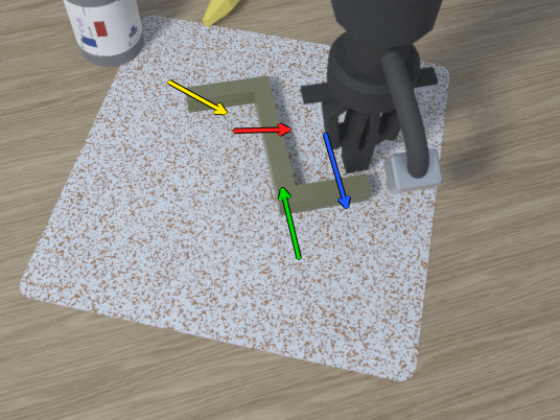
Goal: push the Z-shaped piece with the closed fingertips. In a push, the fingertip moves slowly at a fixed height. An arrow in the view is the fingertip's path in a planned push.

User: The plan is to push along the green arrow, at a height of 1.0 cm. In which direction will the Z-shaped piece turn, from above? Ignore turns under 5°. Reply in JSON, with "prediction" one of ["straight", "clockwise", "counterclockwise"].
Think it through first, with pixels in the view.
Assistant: The push goes from (298, 257) to (282, 189).
In the view, it goes mostly up.
The center of mass is at (273, 141).
The push's line passes through the center of mass.
Pushing up, through the center of mass, slides it with almost no turn.
Answer: {"prediction": "straight"}
